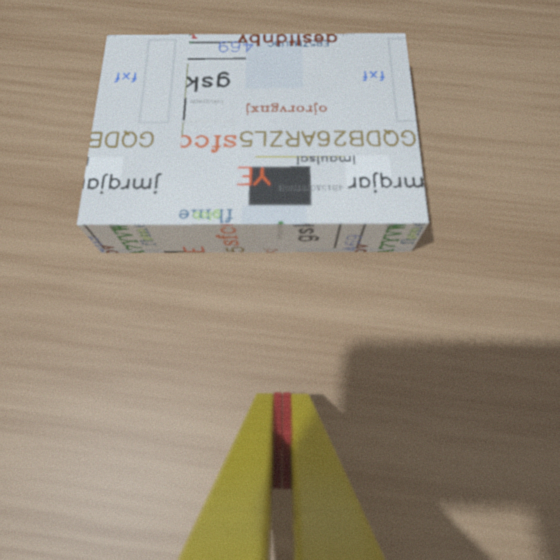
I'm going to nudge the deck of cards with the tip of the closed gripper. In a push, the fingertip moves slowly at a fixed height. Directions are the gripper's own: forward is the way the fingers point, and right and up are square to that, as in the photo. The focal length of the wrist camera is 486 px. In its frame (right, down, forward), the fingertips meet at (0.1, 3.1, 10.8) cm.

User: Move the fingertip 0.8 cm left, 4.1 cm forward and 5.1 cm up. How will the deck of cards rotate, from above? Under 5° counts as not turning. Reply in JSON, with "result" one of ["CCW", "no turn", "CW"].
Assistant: {"result": "no turn"}
